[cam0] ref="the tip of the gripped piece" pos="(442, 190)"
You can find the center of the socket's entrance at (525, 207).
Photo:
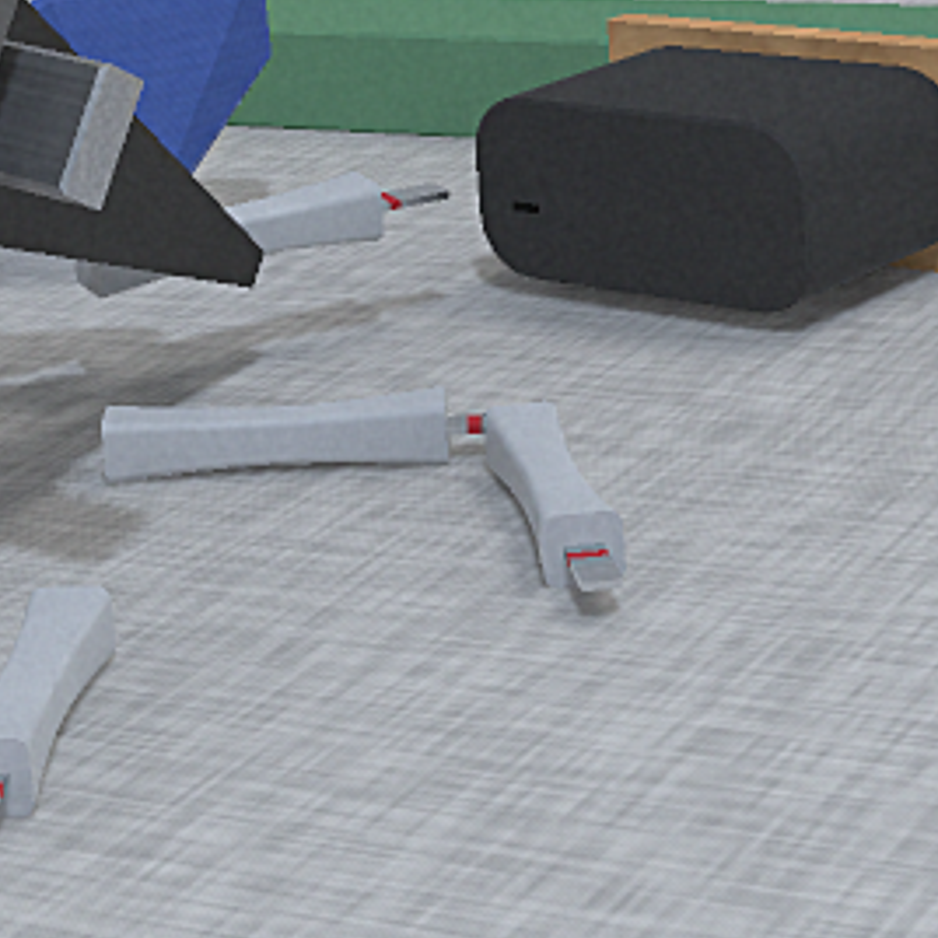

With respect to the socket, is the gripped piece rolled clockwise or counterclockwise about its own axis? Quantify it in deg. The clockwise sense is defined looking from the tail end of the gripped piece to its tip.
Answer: Can't tell exactly from this view: probably between 26° clockwise and 8° counterclockwise. A closer look or another angle would help.
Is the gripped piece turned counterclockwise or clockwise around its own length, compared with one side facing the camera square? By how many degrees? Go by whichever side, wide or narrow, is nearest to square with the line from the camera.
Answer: Hard to tell from this view: probably between 26° clockwise and 9° counterclockwise. I'd look again from closer, or from another side.
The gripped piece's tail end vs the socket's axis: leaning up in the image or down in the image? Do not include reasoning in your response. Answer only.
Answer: Up
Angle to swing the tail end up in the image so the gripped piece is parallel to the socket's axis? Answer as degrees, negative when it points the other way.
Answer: -7
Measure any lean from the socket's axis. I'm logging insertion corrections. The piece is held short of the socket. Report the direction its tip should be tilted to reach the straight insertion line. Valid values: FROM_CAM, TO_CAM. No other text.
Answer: FROM_CAM
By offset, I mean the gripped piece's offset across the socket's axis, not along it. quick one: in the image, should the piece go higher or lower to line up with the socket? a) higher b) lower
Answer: b
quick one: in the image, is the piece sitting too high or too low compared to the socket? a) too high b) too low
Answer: a
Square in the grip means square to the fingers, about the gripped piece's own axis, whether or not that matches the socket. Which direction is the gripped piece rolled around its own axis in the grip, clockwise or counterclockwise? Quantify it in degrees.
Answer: Unclear from this view: probably between 20° clockwise and 15° counterclockwise. A closer look or another angle would help.
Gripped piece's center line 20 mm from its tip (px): (290, 221)
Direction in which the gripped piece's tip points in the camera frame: [0.91, -0.16, 0.38]
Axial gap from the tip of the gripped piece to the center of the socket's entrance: 10.6 mm
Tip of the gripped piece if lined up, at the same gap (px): (468, 228)
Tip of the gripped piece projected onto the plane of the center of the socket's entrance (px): (500, 169)
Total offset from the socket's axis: 5.5 mm
